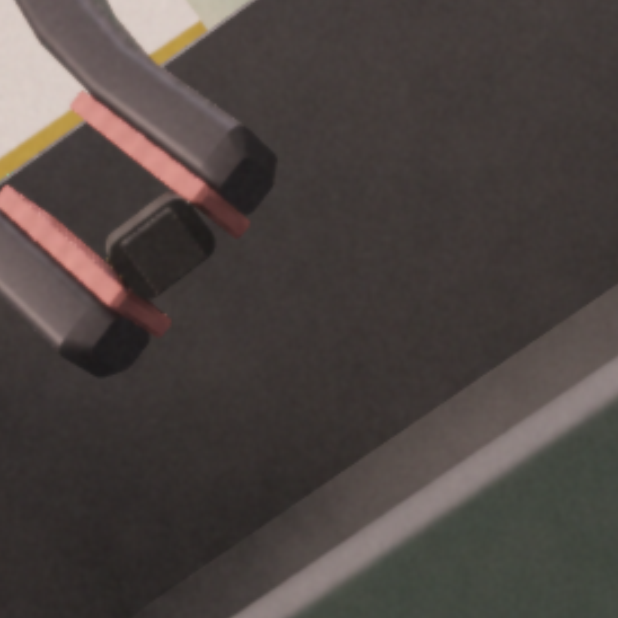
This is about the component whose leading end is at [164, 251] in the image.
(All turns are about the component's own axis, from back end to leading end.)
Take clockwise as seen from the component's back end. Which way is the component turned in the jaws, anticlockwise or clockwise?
anticlockwise
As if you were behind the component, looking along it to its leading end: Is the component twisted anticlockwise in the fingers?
yes
